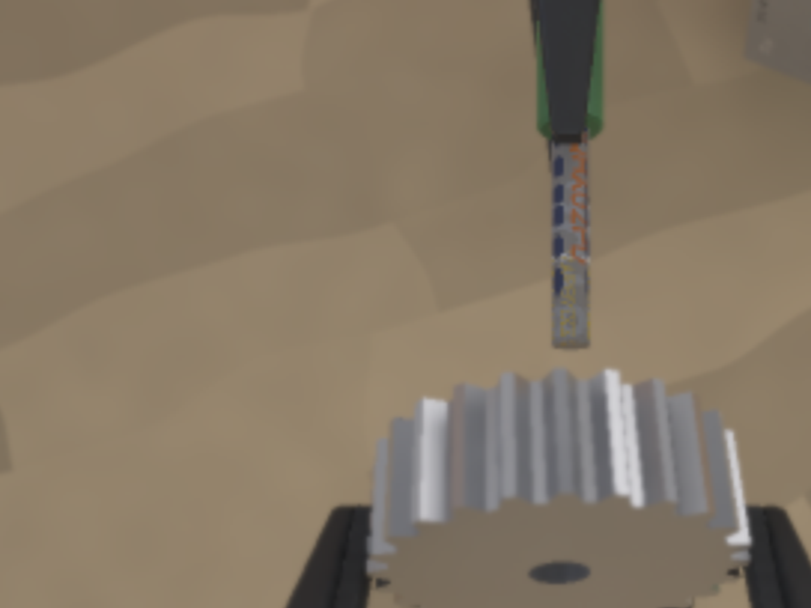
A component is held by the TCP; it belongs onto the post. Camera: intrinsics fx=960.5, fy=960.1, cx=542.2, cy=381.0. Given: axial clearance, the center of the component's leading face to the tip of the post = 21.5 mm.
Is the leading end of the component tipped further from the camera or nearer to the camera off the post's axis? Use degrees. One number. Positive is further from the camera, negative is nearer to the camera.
21

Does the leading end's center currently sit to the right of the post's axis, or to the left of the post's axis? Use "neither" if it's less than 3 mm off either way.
neither

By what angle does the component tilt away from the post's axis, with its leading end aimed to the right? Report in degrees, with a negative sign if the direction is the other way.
-3

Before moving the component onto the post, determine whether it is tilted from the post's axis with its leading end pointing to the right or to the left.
Left

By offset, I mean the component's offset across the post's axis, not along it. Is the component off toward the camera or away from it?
toward

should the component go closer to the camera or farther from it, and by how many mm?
farther from the camera, 41.6 mm
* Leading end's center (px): x=554, y=463
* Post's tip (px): x=570, y=345
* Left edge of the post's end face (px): x=551, y=345
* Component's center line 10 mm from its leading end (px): x=558, y=555
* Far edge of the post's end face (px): x=570, y=349
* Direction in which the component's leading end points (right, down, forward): [-0.04, -0.85, 0.52]
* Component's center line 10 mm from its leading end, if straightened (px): x=554, y=562
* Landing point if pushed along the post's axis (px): x=554, y=262
